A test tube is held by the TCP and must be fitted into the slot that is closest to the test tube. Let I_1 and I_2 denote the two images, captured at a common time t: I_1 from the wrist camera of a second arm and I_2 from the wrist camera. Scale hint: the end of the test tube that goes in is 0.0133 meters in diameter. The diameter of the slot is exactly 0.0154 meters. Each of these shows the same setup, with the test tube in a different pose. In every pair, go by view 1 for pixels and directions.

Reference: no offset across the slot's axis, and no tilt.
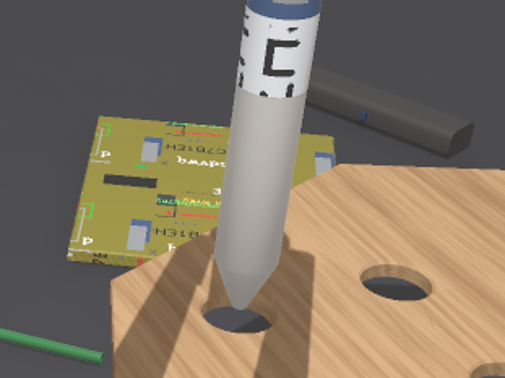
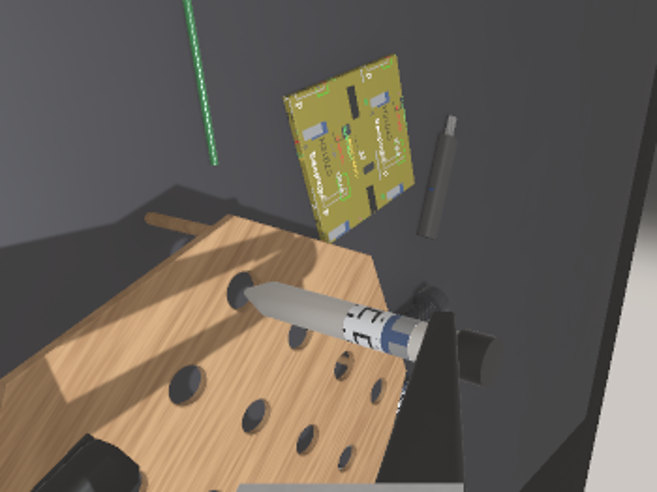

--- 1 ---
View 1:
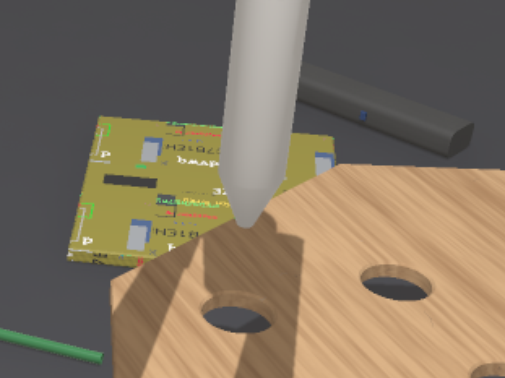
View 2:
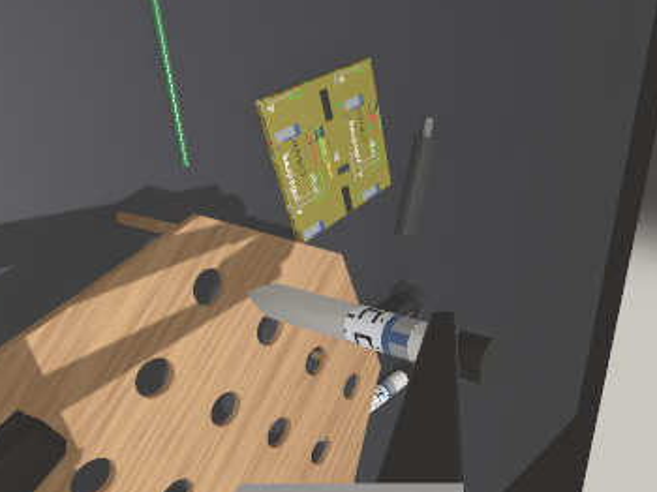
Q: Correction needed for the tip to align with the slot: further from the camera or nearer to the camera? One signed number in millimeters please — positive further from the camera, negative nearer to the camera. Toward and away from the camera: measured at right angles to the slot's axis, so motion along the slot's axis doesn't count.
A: -1.7

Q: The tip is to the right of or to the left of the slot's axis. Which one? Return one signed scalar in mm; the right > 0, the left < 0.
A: -1.2

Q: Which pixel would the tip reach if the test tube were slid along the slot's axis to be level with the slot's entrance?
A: (233, 306)

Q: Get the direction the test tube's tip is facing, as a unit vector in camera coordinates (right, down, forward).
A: [0.01, 0.82, 0.57]

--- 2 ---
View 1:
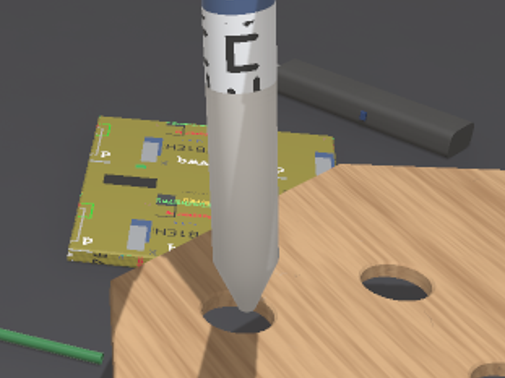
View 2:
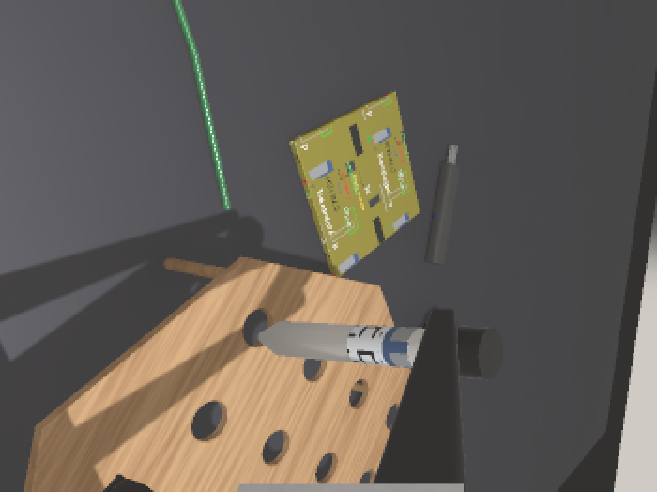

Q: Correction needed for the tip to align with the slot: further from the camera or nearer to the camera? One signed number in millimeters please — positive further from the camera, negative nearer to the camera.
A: 2.8

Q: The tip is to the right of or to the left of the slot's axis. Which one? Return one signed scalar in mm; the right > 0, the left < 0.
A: 1.7

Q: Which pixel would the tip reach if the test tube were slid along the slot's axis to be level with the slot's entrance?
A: (245, 319)

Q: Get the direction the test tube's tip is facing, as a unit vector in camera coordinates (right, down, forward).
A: [0.13, 0.85, 0.51]

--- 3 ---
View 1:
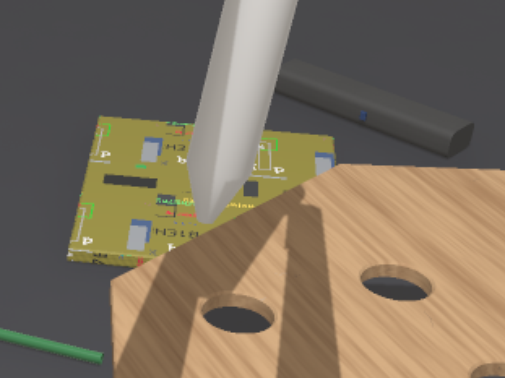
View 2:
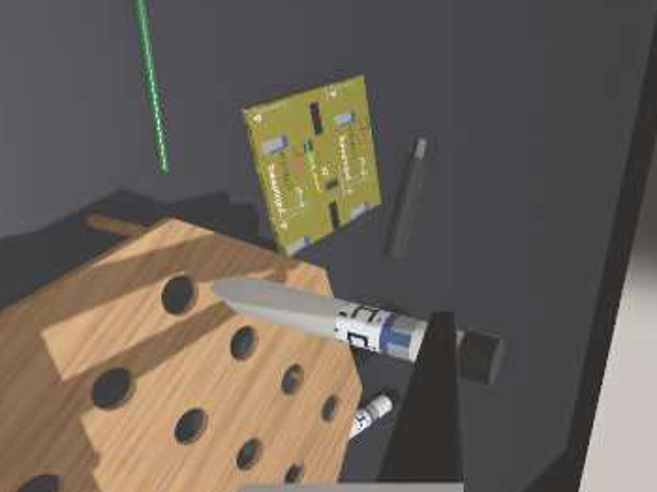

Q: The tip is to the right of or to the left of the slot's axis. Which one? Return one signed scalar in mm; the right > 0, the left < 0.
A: -9.3

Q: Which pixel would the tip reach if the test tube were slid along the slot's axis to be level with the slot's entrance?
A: (194, 307)

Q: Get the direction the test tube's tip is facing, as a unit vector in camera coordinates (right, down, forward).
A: [-0.16, 0.89, 0.43]
